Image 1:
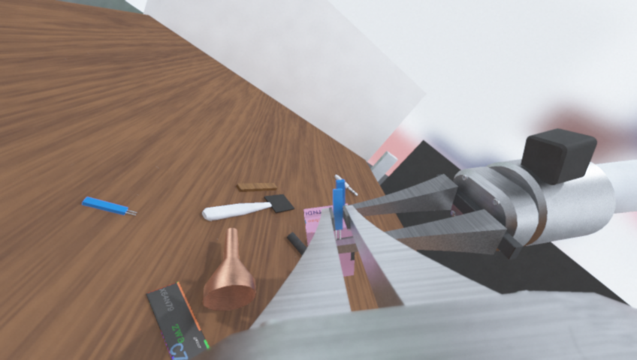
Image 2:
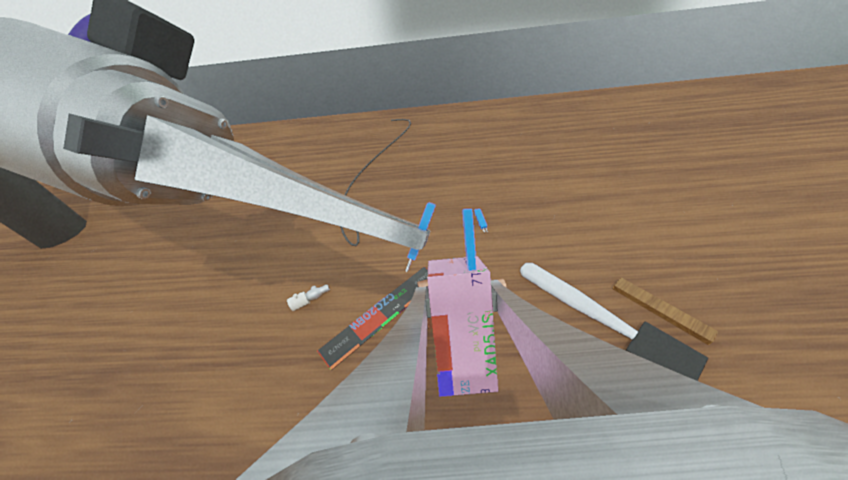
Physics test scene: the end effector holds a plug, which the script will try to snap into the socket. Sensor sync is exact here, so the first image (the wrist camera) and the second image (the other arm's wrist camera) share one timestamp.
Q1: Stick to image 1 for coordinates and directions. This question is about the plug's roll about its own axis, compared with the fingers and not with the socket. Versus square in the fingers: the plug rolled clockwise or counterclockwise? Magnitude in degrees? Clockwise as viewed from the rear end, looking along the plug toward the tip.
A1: Can't tell exactly from this view: somewhere between 33.0° clockwise and 17.0° counterclockwise. I'd look again from closer, or from another side.
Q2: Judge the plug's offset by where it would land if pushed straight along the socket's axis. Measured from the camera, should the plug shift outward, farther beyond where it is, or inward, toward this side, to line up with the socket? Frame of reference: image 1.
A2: Outward
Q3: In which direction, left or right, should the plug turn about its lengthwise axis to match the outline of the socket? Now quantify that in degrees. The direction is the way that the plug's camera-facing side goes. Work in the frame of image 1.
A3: Unclear from this view: probably between 22.0° left and 29.0° right. A closer look or another angle would help.
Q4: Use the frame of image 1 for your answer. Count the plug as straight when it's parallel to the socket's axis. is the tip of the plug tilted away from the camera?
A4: no
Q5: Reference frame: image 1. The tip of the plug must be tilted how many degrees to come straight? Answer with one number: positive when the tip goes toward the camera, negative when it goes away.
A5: -26.5°
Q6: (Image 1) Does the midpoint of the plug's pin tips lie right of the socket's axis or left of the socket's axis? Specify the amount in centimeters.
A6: 1.2 cm right
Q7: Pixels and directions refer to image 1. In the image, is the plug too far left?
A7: No
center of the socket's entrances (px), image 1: [319, 212]
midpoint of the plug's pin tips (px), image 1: [338, 239]
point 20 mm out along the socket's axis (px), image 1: [317, 191]
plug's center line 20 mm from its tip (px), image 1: [337, 209]
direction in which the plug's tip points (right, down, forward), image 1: [0.02, 0.99, 0.13]
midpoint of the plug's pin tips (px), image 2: [407, 270]
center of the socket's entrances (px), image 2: [467, 261]
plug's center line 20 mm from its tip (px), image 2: [421, 231]
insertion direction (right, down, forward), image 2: [0.10, 0.98, 0.15]
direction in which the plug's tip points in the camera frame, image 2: [-0.35, 0.91, 0.24]
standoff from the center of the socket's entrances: 0.0 cm
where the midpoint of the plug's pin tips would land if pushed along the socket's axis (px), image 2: [407, 271]
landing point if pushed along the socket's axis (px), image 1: [338, 239]
